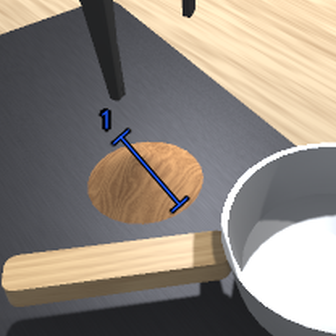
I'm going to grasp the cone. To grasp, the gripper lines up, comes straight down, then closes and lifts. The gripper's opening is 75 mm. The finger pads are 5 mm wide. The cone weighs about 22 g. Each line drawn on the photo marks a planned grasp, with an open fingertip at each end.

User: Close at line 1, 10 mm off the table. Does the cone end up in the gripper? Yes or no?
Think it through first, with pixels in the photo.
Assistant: Open fingertips: (120, 137) and (179, 204)
Way in: clear.
The fingers overlap it by 14 mm from their tips.
They meet a corner or a slope.
That's too steep for friction to hold.
Answer: No
